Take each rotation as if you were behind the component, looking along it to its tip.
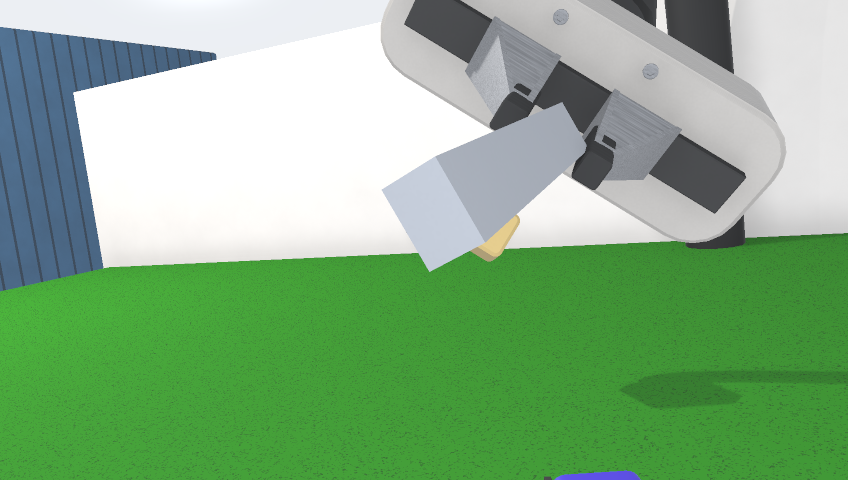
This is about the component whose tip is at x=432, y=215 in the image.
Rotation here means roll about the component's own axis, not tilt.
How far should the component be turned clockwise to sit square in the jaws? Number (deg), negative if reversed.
27
